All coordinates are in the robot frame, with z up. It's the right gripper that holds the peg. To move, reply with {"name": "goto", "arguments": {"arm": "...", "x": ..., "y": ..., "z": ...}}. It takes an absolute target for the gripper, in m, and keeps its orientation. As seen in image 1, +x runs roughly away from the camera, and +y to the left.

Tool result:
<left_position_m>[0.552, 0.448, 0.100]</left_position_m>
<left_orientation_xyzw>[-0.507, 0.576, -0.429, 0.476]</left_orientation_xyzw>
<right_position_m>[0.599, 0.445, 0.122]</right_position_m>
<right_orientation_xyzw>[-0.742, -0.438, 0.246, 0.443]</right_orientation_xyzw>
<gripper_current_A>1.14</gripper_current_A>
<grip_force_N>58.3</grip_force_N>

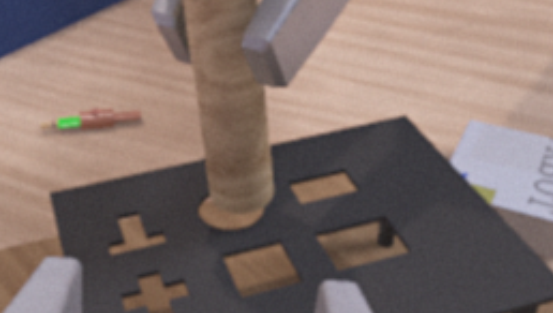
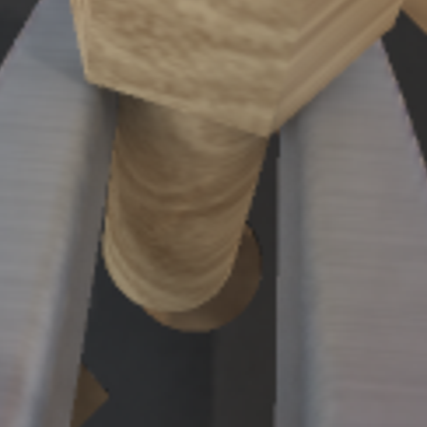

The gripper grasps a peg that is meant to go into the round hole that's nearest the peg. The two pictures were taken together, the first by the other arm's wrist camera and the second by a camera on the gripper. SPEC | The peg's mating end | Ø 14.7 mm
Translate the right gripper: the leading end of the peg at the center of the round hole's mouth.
{"name": "goto", "arguments": {"arm": "right", "x": 0.600, "y": 0.448, "z": 0.117}}

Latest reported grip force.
58.3 N

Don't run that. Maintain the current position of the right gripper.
{"name": "goto", "arguments": {"arm": "right", "x": 0.599, "y": 0.445, "z": 0.122}}
